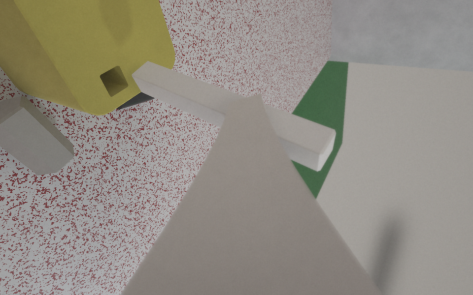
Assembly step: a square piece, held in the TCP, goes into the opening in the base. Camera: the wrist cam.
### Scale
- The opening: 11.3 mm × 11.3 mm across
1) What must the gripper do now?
Swing the square piece's rear end 9 degrees toward the top of the picture, pivoting on its tip. Twist it 11 degrees clockwise, as seen from its rear end. Shift the square piece 4 mm toward the bottom of the picture and 7 mm toward the viewer. Then push it straight in.

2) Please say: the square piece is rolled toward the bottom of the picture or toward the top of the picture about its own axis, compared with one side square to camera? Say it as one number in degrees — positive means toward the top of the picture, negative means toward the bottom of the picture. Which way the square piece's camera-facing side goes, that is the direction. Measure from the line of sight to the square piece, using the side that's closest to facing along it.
34

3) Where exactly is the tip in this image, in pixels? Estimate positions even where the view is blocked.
[144, 76]

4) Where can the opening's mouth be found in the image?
[114, 81]

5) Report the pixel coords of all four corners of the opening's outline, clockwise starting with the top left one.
[99, 75], [118, 64], [128, 86], [110, 97]

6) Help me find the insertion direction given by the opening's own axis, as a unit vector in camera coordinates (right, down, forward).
[-0.83, -0.24, 0.50]

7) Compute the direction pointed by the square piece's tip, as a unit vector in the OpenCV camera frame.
[-0.81, -0.39, 0.45]

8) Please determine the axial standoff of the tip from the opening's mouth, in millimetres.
12 mm

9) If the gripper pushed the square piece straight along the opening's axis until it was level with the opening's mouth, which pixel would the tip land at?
[128, 74]
